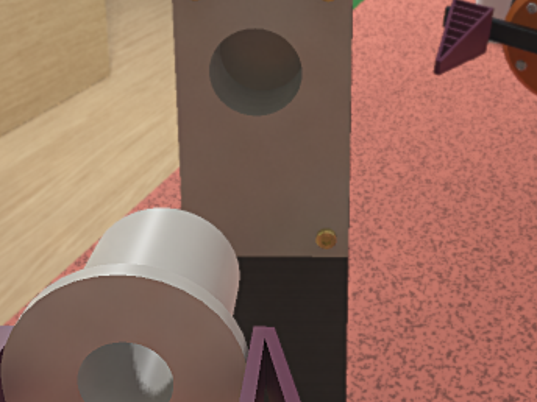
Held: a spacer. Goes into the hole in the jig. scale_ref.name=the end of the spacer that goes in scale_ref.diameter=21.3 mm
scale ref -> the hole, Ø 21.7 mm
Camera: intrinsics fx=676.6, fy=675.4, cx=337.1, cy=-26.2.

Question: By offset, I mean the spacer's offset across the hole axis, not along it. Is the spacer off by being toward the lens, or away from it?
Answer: Away from the lens, 8.3 mm.
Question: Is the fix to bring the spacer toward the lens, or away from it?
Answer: Toward the lens, 8.3 mm.
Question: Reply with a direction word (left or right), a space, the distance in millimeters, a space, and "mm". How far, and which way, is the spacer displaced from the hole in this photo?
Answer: left 3.7 mm
